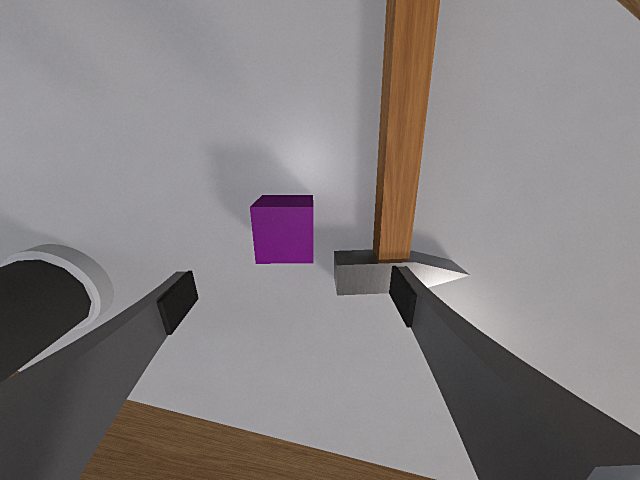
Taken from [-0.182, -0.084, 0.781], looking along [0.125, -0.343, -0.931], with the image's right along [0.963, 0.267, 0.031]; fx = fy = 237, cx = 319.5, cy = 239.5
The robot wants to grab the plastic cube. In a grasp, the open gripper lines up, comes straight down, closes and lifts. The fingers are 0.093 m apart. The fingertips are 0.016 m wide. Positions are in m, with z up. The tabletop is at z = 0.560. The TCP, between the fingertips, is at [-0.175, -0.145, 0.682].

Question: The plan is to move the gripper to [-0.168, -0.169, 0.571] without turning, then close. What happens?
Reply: It's held firmly, and lifts cleanly.

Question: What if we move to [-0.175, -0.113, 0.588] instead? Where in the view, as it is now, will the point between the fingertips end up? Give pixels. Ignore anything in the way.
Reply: [311, 187]

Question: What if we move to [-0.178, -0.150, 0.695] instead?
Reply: [281, 306]

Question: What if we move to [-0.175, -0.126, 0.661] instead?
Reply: [304, 231]

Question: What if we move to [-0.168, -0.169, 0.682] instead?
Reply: [296, 323]

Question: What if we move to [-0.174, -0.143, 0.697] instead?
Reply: [294, 298]

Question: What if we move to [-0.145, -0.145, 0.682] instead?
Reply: [353, 295]

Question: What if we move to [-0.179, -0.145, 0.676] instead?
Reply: [286, 274]
